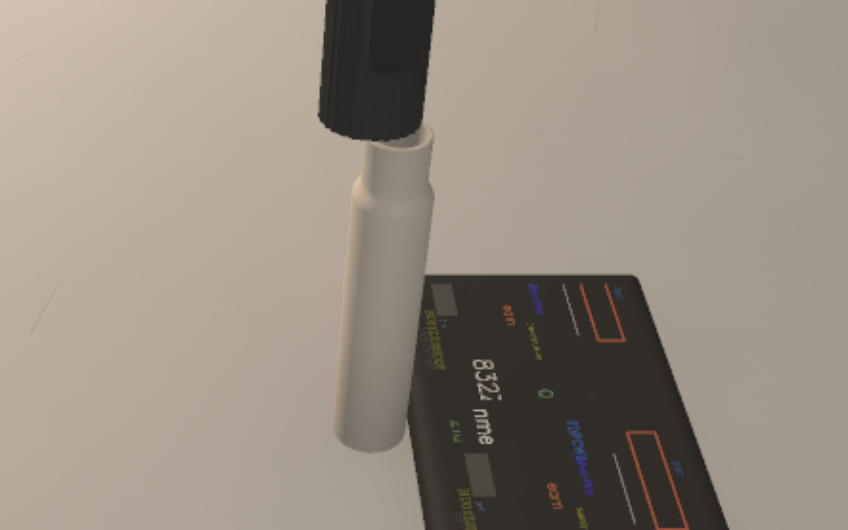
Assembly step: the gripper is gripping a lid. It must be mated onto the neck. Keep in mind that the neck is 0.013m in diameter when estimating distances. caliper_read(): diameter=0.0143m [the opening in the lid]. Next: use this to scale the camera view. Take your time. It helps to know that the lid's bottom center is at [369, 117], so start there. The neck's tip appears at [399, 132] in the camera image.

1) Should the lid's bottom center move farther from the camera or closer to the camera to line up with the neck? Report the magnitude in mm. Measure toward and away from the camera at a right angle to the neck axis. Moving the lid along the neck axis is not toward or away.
1 mm farther

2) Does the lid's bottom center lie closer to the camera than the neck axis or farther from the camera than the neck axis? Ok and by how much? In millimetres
1 mm closer

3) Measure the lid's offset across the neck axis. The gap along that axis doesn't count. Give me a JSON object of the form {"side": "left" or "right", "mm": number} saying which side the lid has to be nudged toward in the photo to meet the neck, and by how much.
{"side": "right", "mm": 6}

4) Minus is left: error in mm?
-6 mm

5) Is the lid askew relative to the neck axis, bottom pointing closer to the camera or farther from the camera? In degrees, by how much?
7° closer

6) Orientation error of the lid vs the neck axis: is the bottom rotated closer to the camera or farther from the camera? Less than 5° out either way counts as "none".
Closer

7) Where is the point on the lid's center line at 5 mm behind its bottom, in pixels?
[372, 93]

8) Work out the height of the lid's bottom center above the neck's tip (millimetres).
4

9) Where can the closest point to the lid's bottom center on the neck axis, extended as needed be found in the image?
[401, 116]

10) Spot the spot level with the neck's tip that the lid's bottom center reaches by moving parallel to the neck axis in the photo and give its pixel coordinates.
[368, 133]

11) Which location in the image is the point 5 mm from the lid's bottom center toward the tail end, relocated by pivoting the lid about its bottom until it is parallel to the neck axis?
[371, 94]

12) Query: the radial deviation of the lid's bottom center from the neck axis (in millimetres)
6

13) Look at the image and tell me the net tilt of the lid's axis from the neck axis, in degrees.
7
